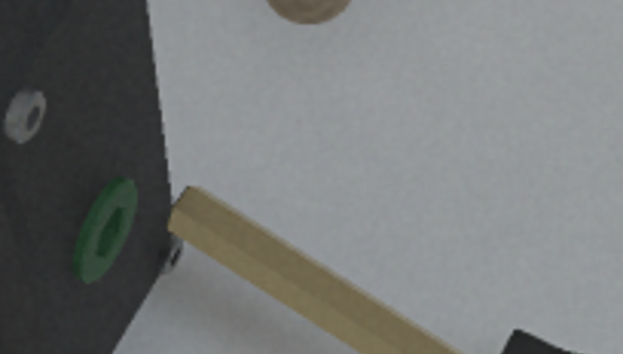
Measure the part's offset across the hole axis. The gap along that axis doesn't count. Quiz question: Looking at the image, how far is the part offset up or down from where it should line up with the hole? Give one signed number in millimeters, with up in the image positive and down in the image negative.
+7.7 mm
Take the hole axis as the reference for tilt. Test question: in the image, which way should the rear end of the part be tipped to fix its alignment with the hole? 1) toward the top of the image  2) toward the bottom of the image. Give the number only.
1
